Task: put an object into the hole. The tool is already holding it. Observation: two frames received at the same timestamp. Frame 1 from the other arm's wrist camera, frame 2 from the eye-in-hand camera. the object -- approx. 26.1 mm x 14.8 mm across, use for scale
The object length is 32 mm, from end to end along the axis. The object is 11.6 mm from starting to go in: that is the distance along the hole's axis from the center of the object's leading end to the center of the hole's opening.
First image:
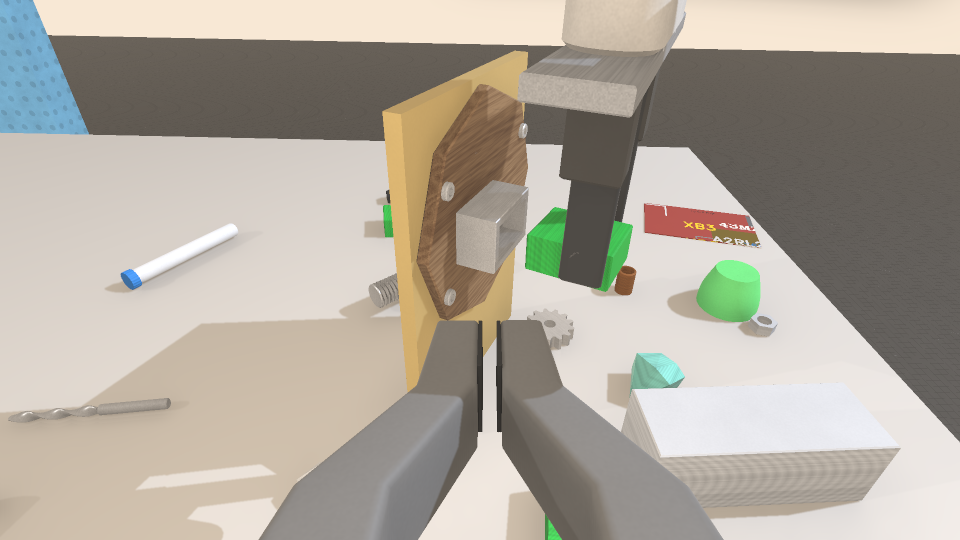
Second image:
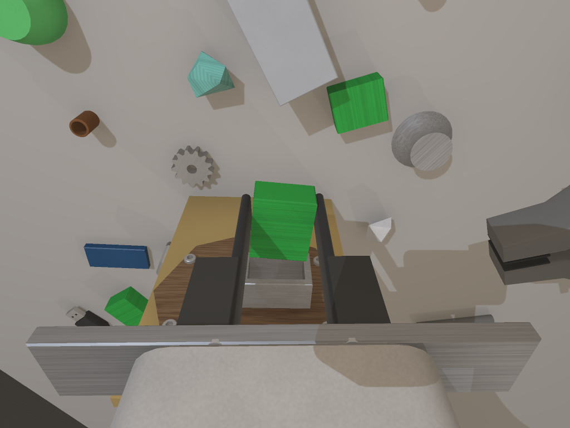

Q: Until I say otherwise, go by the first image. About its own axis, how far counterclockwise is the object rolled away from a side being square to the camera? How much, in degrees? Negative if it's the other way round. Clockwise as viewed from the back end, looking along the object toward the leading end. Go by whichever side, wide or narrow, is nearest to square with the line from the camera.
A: 30.8

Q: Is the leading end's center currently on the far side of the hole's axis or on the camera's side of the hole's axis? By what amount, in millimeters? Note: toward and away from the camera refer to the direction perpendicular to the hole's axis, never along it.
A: 0.4 mm to the camera's side

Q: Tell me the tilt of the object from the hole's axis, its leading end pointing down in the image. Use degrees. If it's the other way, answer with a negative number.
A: -1.2

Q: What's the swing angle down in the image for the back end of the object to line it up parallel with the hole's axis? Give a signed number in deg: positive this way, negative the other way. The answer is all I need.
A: -1.2

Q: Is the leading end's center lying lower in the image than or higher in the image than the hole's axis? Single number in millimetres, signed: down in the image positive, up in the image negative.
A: 0.3

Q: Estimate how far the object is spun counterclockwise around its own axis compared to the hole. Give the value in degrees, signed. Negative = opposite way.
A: -0.2

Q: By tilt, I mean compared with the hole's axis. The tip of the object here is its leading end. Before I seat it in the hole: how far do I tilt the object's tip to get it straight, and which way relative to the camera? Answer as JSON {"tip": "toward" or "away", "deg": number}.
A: {"tip": "toward", "deg": 4.1}

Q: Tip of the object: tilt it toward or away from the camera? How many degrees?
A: Toward, 4.1°

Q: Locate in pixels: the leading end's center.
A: (539, 236)

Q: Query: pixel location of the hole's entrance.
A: (512, 229)

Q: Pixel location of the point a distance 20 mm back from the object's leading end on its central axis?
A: (588, 249)

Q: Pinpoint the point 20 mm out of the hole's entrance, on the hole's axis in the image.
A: (560, 240)

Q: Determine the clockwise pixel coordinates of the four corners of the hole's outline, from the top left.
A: (525, 198), (523, 231), (498, 262), (499, 226)

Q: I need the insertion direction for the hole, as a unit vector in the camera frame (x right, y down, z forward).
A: [-0.91, -0.25, 0.34]

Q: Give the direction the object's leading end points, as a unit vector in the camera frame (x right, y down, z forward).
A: [-0.87, -0.27, 0.41]

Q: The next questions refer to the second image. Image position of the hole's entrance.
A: (276, 267)

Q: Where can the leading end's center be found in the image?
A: (278, 249)

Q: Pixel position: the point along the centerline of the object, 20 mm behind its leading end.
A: (282, 215)

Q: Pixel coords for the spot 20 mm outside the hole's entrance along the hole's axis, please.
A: (277, 235)

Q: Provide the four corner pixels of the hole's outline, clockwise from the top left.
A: (249, 256), (303, 257), (305, 279), (247, 278)

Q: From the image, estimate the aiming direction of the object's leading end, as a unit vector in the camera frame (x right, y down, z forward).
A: [-0.11, 0.81, 0.58]

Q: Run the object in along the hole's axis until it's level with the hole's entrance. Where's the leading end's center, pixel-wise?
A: (277, 267)

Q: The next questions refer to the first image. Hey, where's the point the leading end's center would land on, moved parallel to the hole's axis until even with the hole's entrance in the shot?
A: (511, 230)
